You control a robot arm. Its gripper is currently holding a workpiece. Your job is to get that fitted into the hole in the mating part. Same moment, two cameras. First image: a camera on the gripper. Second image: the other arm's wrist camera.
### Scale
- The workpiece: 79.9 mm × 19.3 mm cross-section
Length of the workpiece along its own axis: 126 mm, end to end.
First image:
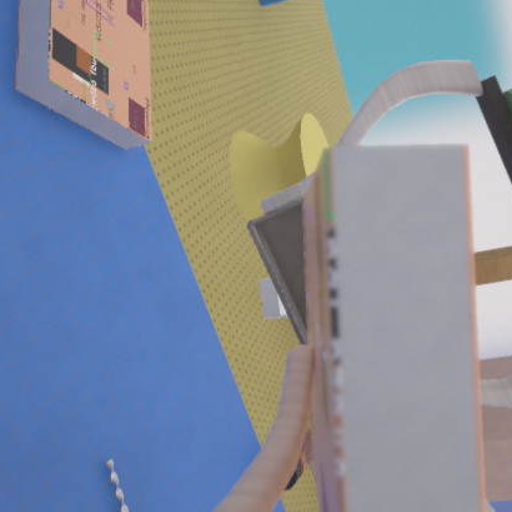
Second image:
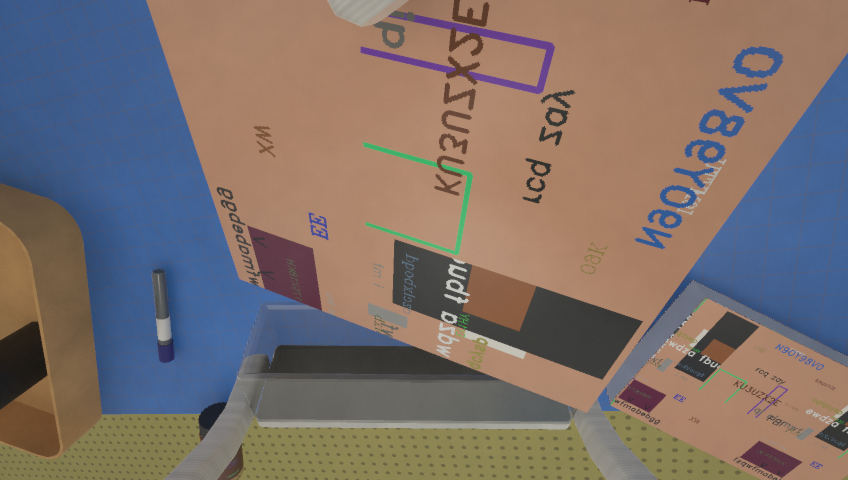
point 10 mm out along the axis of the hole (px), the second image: [415, 313]
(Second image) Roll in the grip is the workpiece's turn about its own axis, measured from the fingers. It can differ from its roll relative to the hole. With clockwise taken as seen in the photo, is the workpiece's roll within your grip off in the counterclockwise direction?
Yes
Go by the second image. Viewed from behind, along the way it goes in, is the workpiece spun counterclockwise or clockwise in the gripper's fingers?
counterclockwise
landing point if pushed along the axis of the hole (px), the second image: [413, 350]
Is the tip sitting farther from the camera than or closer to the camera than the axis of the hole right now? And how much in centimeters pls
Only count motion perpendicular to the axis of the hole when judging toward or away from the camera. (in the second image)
closer, 0.37 cm
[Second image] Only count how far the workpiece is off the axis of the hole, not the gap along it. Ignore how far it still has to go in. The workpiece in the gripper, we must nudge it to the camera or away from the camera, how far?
Away from the camera, 3.7 mm.
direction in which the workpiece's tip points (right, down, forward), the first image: [-0.13, 0.03, 0.99]
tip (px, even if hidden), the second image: [414, 308]
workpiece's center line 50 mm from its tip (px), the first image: [349, 345]
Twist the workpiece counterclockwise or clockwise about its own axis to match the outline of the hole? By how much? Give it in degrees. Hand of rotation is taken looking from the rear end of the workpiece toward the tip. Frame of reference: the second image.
counterclockwise, 21.9°
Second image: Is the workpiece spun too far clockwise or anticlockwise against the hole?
clockwise
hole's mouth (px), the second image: [414, 338]
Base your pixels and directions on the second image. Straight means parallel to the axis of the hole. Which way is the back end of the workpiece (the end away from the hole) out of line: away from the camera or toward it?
Toward it
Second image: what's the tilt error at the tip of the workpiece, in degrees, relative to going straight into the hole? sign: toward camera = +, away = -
-2.9°
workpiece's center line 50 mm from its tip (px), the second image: [431, 103]
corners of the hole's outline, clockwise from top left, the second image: [268, 307], [561, 309], [580, 373], [247, 370]
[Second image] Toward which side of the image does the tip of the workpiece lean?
Left
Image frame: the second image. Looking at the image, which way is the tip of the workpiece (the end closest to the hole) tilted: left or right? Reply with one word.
left
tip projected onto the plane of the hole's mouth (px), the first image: [332, 309]
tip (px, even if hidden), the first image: [334, 318]
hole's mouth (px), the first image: [322, 312]
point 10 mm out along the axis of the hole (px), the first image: [323, 318]
